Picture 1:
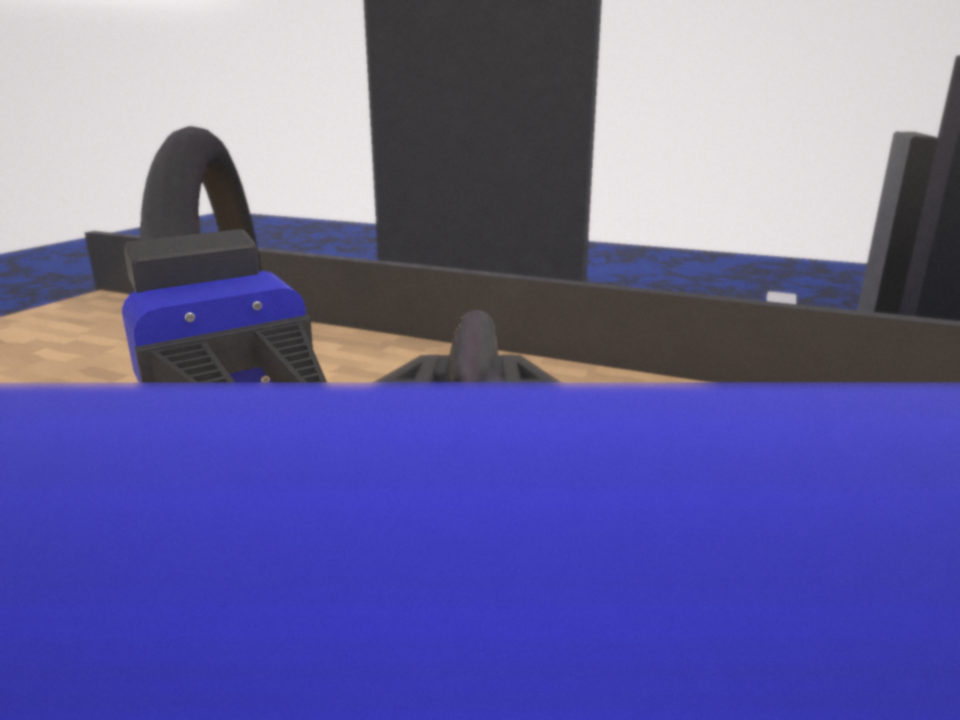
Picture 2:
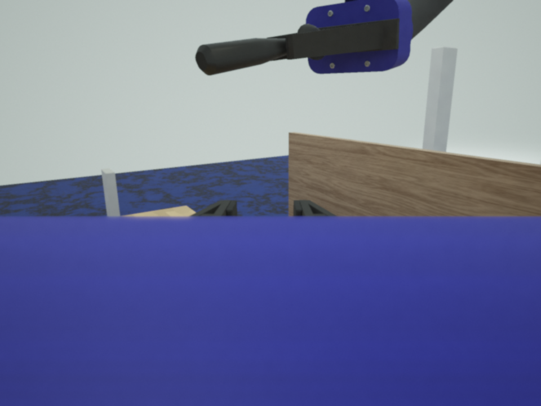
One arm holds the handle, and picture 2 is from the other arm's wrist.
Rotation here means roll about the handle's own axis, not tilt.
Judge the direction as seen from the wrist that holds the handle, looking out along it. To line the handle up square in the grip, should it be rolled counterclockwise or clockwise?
counterclockwise
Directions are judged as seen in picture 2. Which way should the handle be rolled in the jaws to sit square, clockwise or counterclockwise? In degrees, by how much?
clockwise, 20°
